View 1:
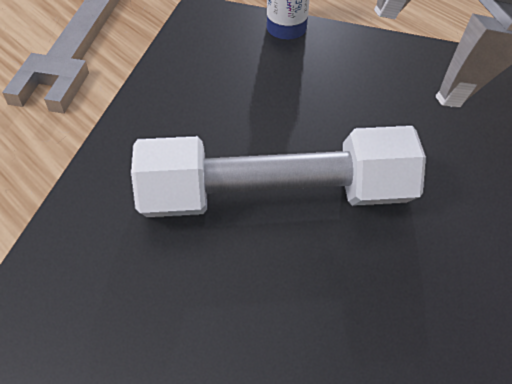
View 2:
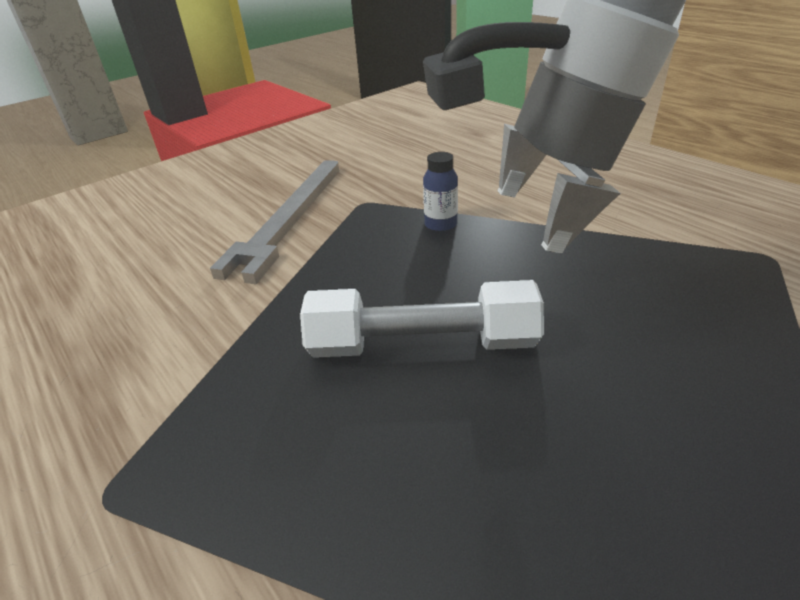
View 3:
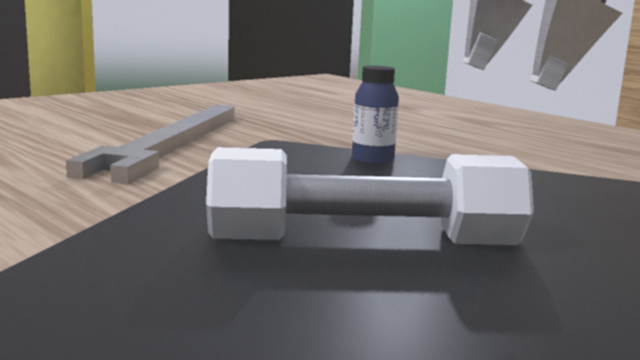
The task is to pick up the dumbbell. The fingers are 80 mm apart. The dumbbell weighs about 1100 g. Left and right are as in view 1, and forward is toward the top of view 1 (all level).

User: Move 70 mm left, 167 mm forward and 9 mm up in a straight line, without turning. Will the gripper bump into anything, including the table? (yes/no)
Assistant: no
